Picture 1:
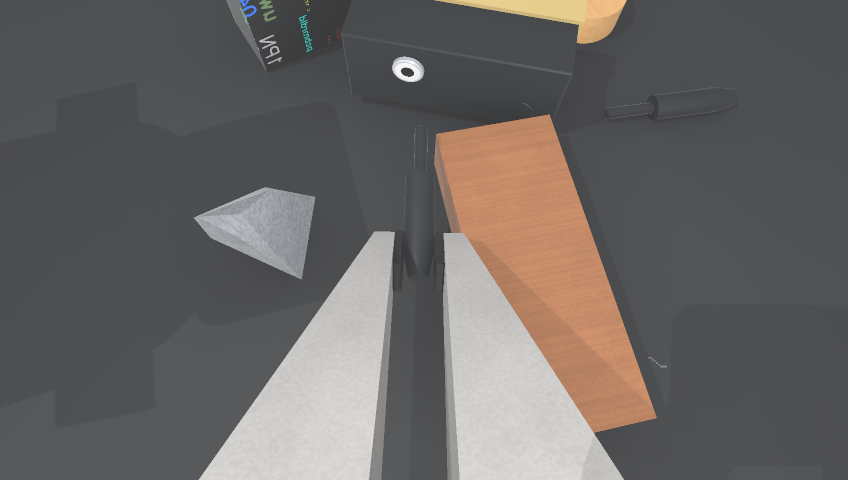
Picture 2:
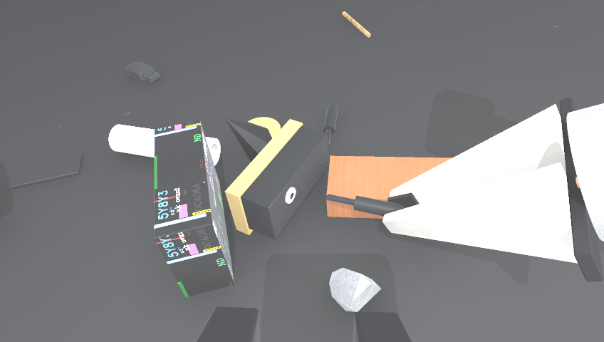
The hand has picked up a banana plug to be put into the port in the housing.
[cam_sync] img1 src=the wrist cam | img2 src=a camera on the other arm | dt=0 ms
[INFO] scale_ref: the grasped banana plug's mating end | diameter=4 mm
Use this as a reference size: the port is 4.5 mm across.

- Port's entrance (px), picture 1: (407, 72)
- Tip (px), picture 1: (421, 127)
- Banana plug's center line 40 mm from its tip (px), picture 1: (418, 246)
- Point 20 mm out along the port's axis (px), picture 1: (393, 122)
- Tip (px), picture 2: (326, 196)
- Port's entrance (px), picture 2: (291, 195)
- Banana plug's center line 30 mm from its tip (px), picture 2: (375, 206)
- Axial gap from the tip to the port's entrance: 20.1 mm
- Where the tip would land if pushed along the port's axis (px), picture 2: (298, 186)
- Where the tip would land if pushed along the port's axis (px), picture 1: (433, 76)
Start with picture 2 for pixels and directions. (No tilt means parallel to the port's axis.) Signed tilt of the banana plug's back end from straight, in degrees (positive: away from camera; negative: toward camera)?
+7°
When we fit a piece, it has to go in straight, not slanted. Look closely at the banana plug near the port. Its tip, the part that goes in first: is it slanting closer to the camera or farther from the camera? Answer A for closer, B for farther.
A
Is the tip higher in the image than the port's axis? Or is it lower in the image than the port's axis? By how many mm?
Higher, 7.1 mm
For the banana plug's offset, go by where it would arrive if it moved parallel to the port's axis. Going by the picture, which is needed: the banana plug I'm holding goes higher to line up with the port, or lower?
lower
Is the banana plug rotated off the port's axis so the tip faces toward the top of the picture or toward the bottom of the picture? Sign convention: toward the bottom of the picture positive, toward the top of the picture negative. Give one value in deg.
9
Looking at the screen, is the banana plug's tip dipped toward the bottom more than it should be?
Yes
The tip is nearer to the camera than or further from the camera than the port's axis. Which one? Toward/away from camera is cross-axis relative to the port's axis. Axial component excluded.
Further
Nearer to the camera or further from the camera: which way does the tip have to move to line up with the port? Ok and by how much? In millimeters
Nearer, 5.2 mm
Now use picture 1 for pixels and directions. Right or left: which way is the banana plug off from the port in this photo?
It's off to the right.
